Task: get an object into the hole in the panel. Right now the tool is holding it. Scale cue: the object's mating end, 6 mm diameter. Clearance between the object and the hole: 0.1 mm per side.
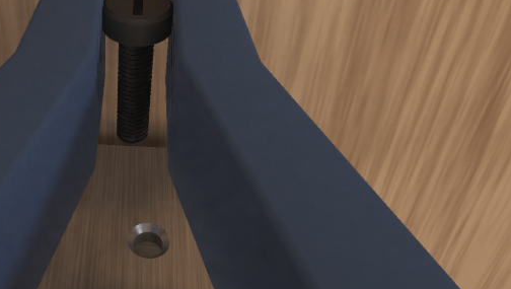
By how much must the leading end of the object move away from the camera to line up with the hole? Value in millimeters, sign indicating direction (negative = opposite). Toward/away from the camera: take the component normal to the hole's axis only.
-1.8

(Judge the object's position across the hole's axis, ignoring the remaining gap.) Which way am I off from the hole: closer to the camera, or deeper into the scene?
Deeper into the scene.
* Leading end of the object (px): [132, 134]
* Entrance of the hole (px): [148, 240]
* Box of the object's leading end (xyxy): [116, 124, 147, 145]
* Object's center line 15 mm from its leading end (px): [135, 69]
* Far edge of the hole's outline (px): [149, 228]
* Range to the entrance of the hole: 13.1 cm
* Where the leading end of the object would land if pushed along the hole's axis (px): [128, 231]
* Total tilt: 0 degrees
